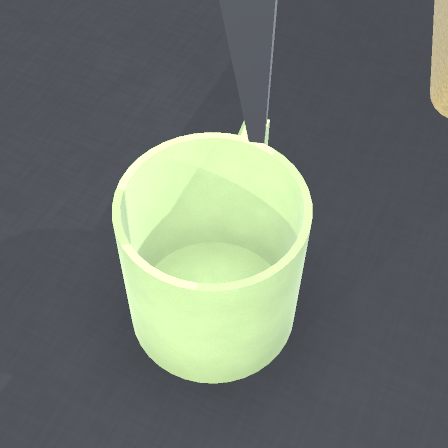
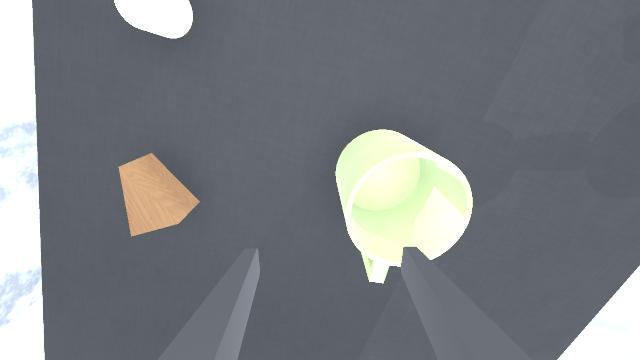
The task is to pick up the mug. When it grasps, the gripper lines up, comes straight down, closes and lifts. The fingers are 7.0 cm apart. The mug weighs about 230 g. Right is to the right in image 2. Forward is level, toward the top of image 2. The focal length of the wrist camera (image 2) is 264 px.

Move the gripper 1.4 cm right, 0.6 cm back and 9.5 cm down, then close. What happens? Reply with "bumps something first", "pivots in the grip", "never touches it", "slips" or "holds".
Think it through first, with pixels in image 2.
Open fingertips: (299, 194) and (382, 193)
Their height above the table: 4.0 cm
Way in: clear.
The fingers overlap it by 4.7 cm from their tips.
Width at the pads: 0.6 cm
Once gripped, the pads press on it about 10° from head-on.
Weight: about 230 g
Center of mass: (386, 192), 3.9 cm horizontally from the middle of where it's gripped
The pads can hold that.
Answer: holds
